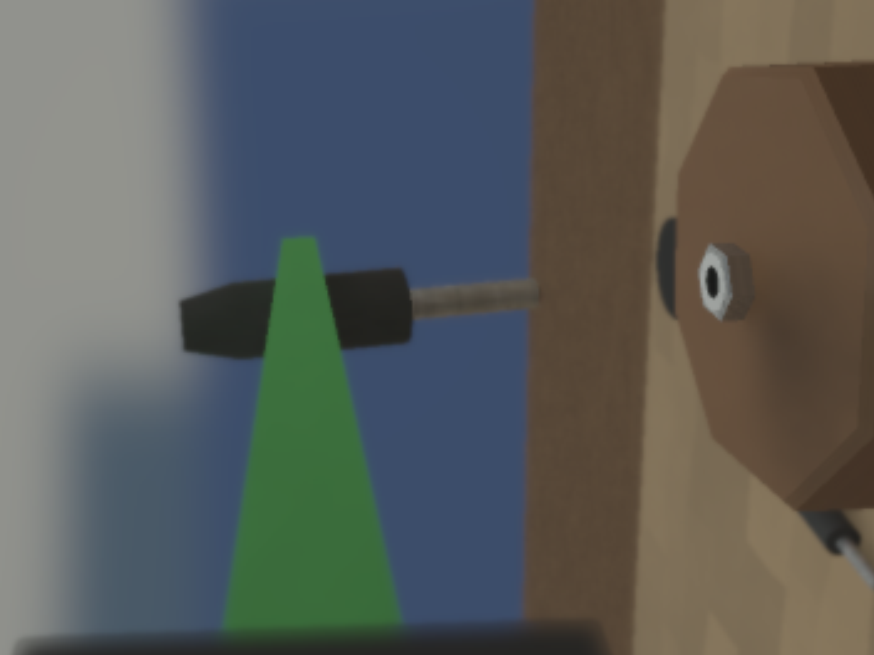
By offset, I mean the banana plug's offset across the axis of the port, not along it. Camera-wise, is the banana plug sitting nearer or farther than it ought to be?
nearer
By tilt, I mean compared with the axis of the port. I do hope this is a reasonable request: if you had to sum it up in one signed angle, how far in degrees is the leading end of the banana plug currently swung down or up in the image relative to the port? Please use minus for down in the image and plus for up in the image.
+2.9°
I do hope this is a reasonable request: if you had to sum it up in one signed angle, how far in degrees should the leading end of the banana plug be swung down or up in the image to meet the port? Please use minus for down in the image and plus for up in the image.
-2.9°
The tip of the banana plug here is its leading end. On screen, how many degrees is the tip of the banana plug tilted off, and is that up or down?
2.9°, up
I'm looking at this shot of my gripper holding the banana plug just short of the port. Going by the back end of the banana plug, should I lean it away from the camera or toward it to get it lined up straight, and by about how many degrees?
Away from the camera, 7.3°
